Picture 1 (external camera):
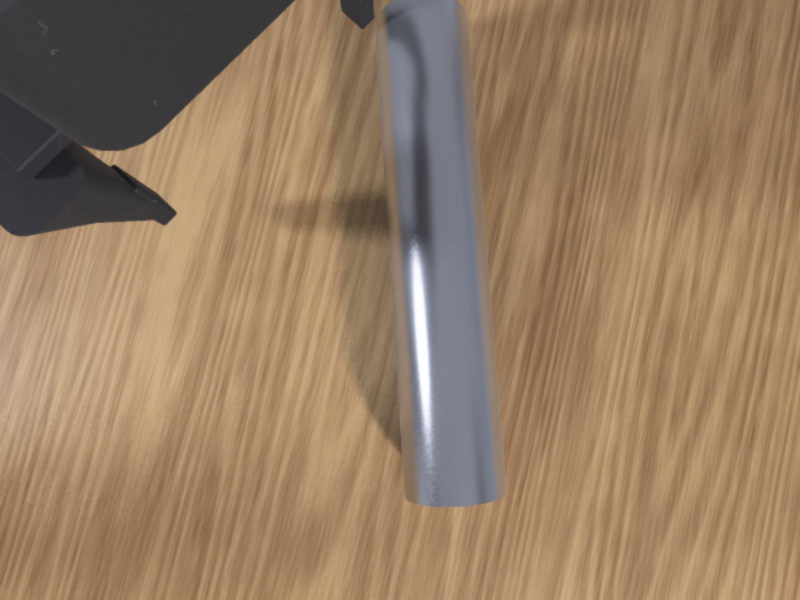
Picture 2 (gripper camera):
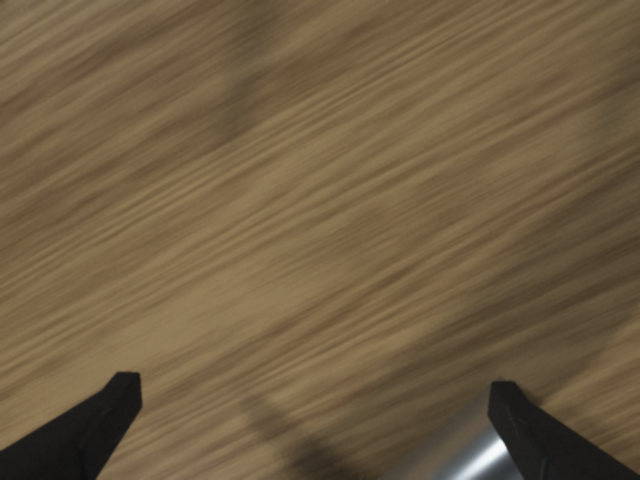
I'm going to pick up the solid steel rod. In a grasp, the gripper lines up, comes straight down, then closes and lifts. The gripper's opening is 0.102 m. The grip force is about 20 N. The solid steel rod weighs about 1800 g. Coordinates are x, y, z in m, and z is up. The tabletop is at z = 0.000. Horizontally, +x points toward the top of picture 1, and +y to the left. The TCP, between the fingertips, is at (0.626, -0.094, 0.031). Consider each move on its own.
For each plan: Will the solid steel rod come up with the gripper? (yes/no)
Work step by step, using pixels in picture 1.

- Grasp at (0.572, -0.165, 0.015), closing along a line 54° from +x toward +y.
Open fingertips: (340, 183) and (542, 327)
Their height above the table: 0.015 m
Way in: clear.
The fingers overlap it by 0.024 m from their tips.
They meet a corner or a slope.
That's too steep for friction to hold.
Answer: no

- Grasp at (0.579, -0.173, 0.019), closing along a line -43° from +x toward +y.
Open fingertips: (372, 328) and (543, 148)
Their height above the table: 0.019 m
Way in: clear.
The fingers overlap it by 0.020 m from their tips.
They meet a corner or a slope.
That's too steep for friction to hold.
Answer: no
